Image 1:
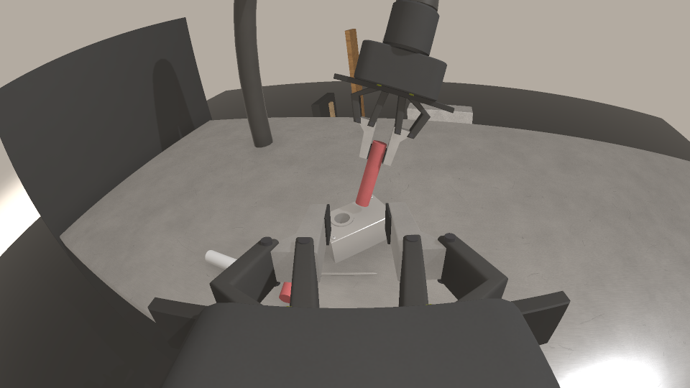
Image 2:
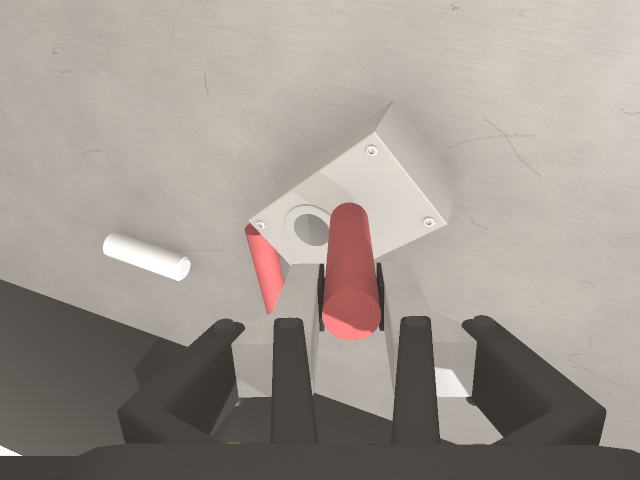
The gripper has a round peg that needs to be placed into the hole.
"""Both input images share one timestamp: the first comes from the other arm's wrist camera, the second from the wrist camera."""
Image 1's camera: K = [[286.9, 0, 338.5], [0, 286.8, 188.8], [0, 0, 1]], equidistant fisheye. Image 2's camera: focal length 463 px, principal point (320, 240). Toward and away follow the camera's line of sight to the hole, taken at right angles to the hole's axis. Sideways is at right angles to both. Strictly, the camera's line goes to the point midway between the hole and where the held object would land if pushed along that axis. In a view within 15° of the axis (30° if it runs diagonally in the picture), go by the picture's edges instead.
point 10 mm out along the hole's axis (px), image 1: (341, 211)

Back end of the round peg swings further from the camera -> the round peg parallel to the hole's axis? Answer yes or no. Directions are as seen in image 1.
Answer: no

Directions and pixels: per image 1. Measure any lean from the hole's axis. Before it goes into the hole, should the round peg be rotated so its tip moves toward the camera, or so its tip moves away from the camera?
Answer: It should be rotated so its tip moves away from the camera.
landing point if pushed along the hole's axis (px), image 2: (355, 207)
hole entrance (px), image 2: (311, 230)
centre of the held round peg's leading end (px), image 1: (362, 203)
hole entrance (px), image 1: (342, 218)
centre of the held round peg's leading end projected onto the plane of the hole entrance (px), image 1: (362, 210)
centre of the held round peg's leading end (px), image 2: (349, 220)

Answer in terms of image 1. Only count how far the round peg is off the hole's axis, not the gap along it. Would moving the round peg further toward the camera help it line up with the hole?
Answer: Yes

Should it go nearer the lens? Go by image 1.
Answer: Yes

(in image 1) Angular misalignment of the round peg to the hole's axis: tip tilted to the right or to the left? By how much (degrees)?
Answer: 21 degrees left

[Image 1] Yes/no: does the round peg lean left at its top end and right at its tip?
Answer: no
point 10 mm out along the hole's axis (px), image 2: (304, 242)
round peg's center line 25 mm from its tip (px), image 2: (349, 243)
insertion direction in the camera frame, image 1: [0.12, 0.82, 0.56]
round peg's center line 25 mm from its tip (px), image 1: (367, 184)
